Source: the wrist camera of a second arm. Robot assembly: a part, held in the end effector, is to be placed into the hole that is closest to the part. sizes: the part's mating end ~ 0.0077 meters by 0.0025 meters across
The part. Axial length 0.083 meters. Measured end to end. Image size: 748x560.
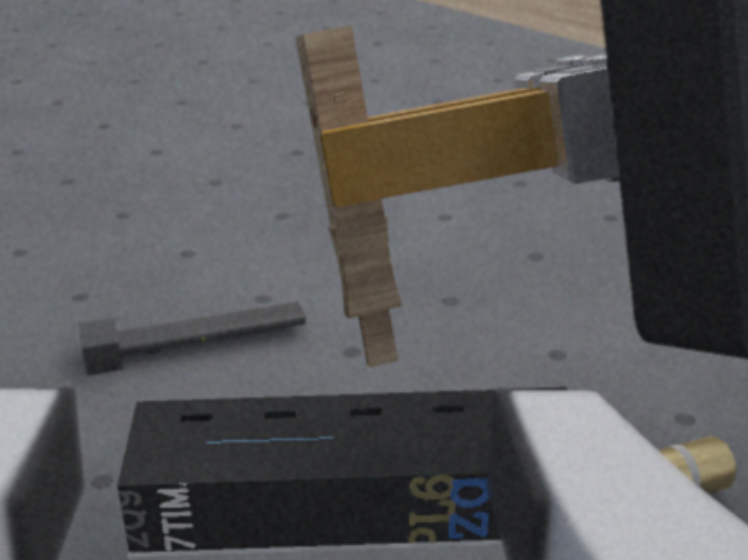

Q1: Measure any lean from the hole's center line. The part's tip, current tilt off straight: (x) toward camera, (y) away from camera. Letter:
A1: x
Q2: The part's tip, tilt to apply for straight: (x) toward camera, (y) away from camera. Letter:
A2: y
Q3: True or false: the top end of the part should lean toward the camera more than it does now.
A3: True
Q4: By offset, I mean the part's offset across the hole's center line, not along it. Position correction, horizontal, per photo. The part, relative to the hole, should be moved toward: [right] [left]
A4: Left
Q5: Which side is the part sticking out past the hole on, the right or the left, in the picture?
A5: right
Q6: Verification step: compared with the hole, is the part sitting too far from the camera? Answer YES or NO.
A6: NO
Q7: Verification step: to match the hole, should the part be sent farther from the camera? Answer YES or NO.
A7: YES
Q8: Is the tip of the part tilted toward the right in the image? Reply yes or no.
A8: yes
